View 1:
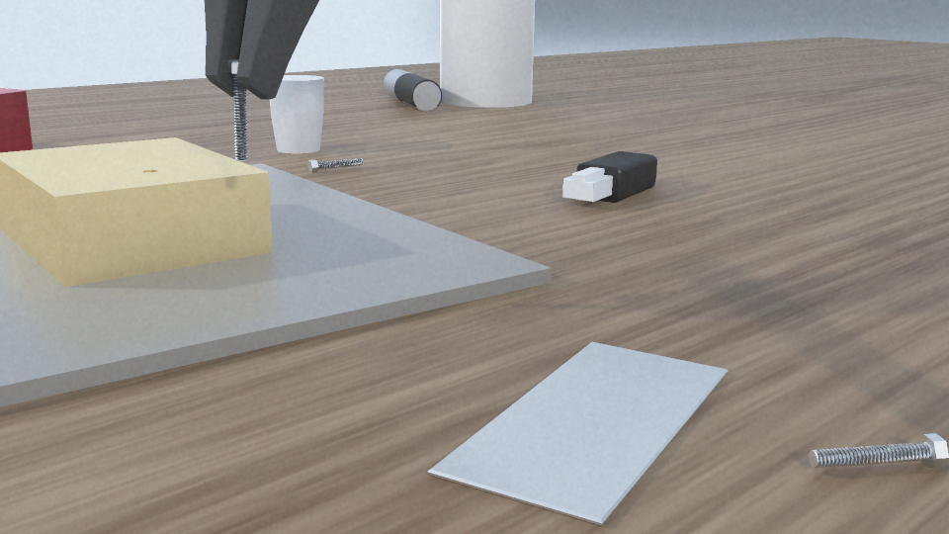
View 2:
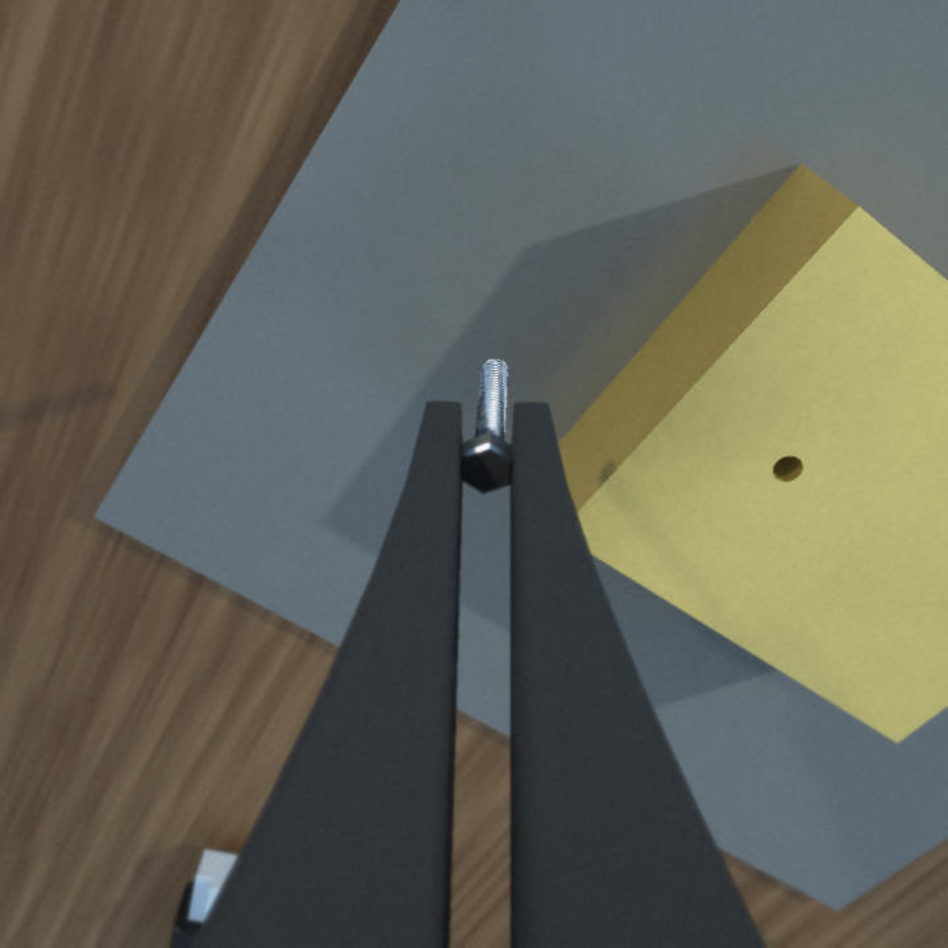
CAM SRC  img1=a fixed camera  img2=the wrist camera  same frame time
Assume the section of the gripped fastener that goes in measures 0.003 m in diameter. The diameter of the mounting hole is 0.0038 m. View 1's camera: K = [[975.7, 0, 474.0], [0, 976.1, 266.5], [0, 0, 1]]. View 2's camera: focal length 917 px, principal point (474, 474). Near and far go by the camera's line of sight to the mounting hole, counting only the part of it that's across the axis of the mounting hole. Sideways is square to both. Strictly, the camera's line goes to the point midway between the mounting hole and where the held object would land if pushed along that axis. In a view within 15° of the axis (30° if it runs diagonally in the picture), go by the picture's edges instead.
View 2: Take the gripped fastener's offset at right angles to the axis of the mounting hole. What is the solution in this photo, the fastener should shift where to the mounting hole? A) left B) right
B
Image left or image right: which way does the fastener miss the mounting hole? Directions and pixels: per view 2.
Image left
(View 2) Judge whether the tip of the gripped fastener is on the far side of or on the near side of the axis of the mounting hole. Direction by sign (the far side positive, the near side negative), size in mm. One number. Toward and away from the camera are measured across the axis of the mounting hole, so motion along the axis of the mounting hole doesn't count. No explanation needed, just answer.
-29.4
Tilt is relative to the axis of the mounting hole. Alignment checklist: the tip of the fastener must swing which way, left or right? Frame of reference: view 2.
left
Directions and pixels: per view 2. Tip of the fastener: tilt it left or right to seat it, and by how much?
Left by 2°
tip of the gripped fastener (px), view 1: (241, 160)
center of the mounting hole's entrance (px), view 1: (150, 171)
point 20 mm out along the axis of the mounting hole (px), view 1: (143, 93)
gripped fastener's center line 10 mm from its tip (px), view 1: (240, 116)
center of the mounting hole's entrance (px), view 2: (787, 469)
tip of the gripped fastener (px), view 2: (495, 370)
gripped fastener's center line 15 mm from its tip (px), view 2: (489, 432)
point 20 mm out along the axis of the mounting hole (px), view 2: (838, 561)
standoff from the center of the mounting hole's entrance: 8.4 mm
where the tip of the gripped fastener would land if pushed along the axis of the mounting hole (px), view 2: (495, 341)
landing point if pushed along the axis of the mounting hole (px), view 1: (243, 196)
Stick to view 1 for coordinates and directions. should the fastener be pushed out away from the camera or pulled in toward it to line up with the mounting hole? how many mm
pushed out away from the camera, 35.0 mm
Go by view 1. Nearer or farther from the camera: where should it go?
farther
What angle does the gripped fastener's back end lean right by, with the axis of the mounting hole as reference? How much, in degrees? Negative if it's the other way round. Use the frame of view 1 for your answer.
+1
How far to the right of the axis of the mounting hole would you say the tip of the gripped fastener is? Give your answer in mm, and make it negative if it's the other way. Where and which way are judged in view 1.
+21.6
